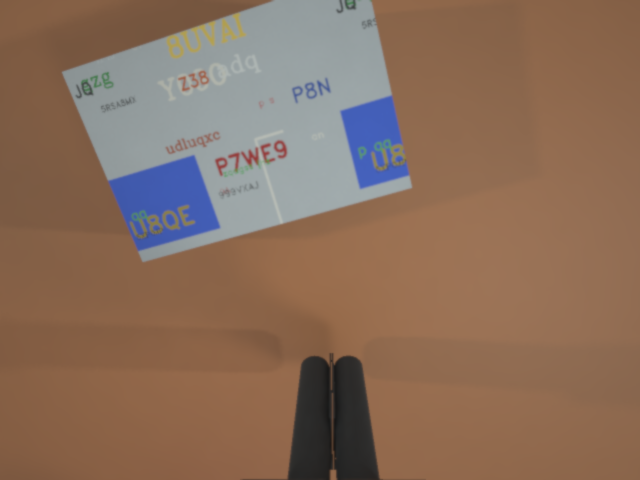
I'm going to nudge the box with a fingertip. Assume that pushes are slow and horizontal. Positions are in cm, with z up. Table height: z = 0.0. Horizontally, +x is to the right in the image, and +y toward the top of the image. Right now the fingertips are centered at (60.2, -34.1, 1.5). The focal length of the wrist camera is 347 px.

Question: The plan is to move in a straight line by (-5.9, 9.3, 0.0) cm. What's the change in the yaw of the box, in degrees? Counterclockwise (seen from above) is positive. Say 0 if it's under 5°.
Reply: -38

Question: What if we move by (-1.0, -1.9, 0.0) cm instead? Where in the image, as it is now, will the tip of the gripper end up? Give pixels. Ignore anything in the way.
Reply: (309, 412)
